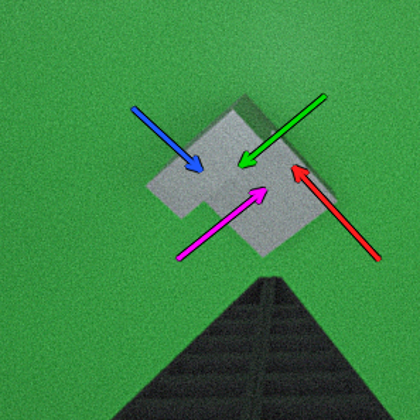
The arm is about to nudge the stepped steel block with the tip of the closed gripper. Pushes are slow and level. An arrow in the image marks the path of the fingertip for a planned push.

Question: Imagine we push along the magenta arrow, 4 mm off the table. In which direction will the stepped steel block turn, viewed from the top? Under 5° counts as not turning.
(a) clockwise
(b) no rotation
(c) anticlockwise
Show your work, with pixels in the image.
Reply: The push goes from [178, 258] to [263, 190].
In the image, it goes mostly right.
The center of mass is at [238, 169]. Projected to the push's height, it's at [240, 163].
The push's line passes below the center of mass.
Pushing right, below the center of mass, turns it counterclockwise.
Answer: c
